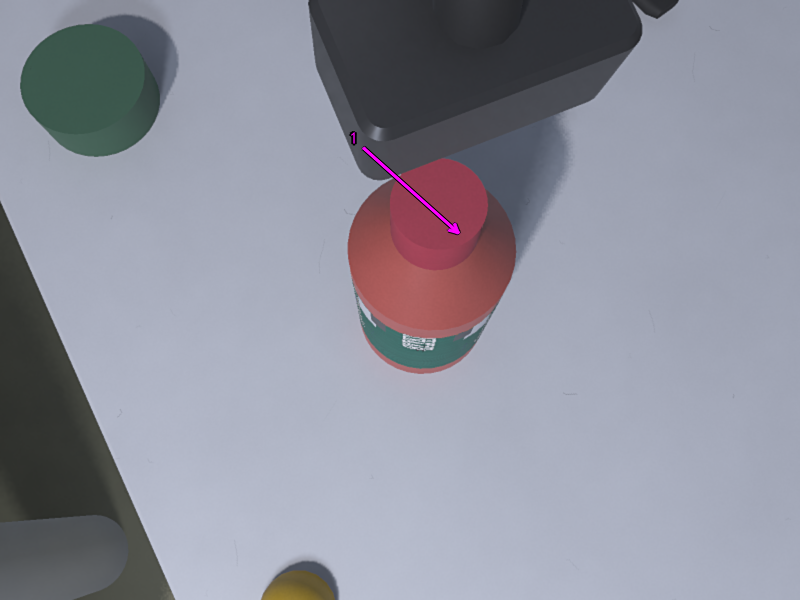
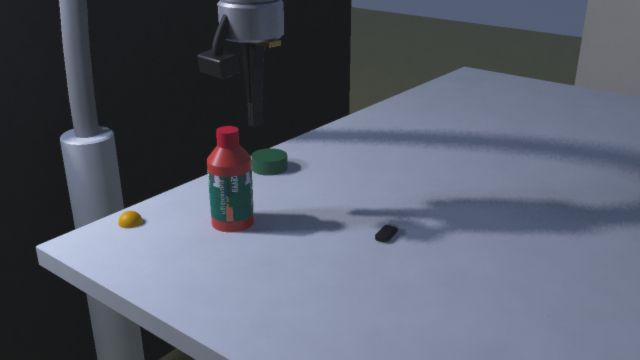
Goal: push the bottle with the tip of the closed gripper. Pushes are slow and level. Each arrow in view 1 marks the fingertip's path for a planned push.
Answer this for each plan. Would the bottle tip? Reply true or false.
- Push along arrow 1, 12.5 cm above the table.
true
